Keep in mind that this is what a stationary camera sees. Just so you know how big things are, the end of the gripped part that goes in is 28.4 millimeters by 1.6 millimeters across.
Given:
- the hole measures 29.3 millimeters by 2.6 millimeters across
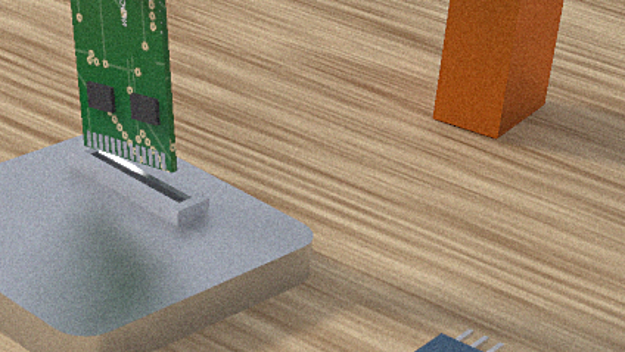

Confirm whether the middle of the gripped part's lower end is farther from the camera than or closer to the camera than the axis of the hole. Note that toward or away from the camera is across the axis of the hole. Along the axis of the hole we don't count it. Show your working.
Leading end at (129, 158), hole at (137, 173)
Gap along the axis ≈ 5.3 mm
Pushed straight in, it lands at (128, 181)
Its miss has a component of 7.6 px closer to the camera
Scale that way ≈ 2.13 px/mm
Offset = 7.6 / 2.13 = 3.6 mm
Answer: closer
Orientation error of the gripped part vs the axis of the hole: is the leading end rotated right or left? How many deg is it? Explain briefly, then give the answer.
Leading end at (129, 158)
30 mm back along its center line: (118, 18)
If it were straight, that would be at (134, 24)
The difference has a component of 16.3 px left
At about 4.94 px/mm, that's 16.3 / 4.94 = 3.3 mm
Its upper end leans asin(3.3 / 30) = 6° that way, so its leading end points right
Answer: right, 6°
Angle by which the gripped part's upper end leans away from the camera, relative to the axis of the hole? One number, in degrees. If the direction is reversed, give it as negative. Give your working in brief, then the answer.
Leading end at (129, 158)
30 mm back along its center line: (118, 18)
If it were straight, that would be at (134, 24)
The difference has a component of 7.1 px farther from the camera
At about 1.88 px/mm, that's 7.1 / 1.88 = 3.8 mm
Its upper end leans asin(3.8 / 30) = 7° that way, so its leading end points closer to the camera
Answer: 7
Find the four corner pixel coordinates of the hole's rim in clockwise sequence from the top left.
(88, 151), (97, 148), (188, 197), (179, 200)
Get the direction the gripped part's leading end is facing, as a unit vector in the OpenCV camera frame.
[0.07, 0.89, 0.46]
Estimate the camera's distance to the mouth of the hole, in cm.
36.3 cm
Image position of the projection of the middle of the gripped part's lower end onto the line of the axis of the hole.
(138, 151)
